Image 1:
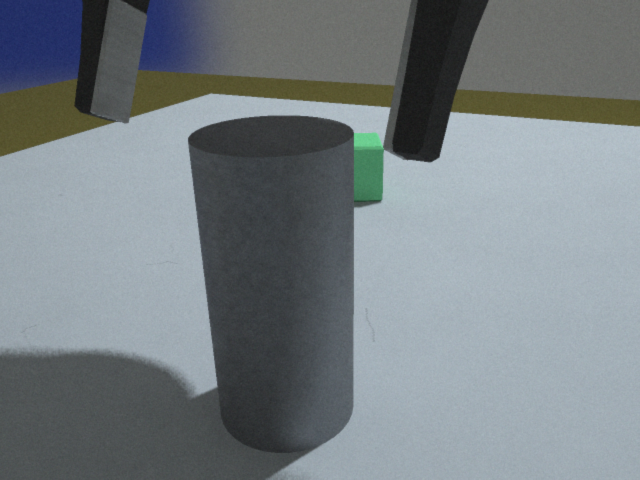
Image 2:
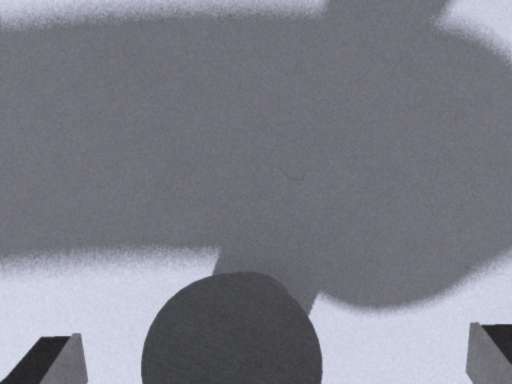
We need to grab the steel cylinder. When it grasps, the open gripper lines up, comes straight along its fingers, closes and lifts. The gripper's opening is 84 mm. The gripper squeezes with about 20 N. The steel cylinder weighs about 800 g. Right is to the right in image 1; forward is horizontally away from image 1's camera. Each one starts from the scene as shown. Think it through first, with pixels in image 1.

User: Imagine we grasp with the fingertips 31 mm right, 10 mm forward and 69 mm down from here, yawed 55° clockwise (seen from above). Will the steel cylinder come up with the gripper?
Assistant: Open fingertips: (337, 278) and (383, 440)
Their height above the table: 13 mm
Way in: clear.
The fingers overlap it by 6 mm from their tips.
They only catch its edge, so the first finger pushes it aside.
Answer: No.

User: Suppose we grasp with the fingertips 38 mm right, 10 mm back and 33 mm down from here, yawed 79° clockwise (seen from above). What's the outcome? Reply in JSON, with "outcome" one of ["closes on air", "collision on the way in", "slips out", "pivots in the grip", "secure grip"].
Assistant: Open fingertips: (339, 365) and (415, 209)
Their height above the table: 49 mm
Way in: clear.
Between the pads: nothing. They close 4 mm to the side of it.
Answer: {"outcome": "closes on air"}

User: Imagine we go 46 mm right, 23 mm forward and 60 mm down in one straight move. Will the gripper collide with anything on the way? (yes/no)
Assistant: Path of the gripper's tip: (233, 134) to (400, 296)
Height above the table: 82 mm to 22 mm
Nothing is in the way.
Answer: no

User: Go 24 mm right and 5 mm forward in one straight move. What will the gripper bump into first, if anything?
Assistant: Path of the gripper's tip: (233, 134) to (329, 127)
Height above the table: 82 mm to 82 mm
Nothing is in the way.
Answer: Nothing

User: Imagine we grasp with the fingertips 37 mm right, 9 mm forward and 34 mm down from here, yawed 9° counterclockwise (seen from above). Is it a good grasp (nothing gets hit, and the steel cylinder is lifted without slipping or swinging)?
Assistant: Open fingertips: (245, 223) and (534, 259)
Their height above the table: 48 mm
Way in: clear.
The fingers overlap it by 12 mm from their tips.
They only catch its edge, so the first finger pushes it aside.
Answer: No.
